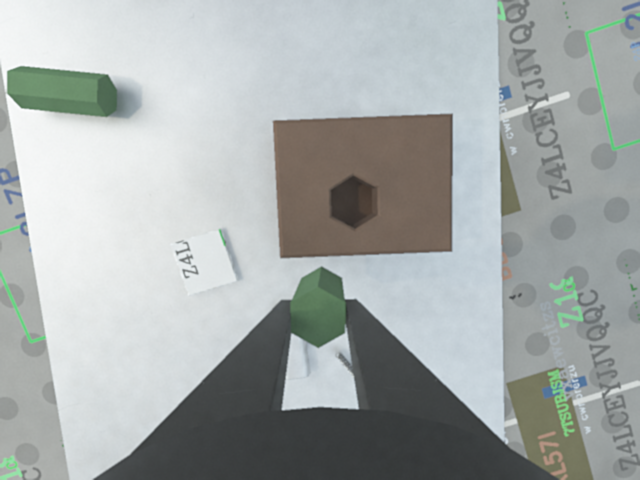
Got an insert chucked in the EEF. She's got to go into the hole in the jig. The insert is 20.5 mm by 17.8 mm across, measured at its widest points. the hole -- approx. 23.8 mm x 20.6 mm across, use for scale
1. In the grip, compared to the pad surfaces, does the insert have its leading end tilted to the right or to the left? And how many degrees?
right, 2 degrees

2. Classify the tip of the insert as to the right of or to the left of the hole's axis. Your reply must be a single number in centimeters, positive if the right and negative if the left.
-1.4

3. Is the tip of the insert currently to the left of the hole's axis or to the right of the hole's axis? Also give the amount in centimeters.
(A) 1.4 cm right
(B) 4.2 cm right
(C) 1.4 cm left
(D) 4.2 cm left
C

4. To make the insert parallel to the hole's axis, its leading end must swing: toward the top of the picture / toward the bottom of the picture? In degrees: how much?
up, 2 degrees

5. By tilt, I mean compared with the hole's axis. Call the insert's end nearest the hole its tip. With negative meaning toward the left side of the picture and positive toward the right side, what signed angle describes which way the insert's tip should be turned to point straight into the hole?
-2°

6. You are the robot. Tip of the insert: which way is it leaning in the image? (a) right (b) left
a

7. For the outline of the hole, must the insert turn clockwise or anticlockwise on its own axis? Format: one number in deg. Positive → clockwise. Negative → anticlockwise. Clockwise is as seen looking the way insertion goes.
-2

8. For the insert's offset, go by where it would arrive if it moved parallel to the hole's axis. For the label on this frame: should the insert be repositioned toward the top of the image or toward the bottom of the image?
Top

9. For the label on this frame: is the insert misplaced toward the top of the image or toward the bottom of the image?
Bottom

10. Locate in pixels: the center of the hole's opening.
[354, 202]

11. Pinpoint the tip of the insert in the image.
[321, 289]

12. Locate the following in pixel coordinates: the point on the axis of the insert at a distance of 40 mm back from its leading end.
[318, 316]

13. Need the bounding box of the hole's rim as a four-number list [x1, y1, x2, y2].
[330, 176, 378, 227]

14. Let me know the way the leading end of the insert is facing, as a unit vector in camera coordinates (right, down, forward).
[0.03, -0.09, 1.00]

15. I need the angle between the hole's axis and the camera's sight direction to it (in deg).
6 degrees

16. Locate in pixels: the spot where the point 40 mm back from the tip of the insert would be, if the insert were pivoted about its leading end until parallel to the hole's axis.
[323, 319]

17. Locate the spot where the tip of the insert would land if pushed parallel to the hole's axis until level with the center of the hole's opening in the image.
[321, 285]

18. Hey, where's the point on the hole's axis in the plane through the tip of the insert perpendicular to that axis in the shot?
[356, 202]
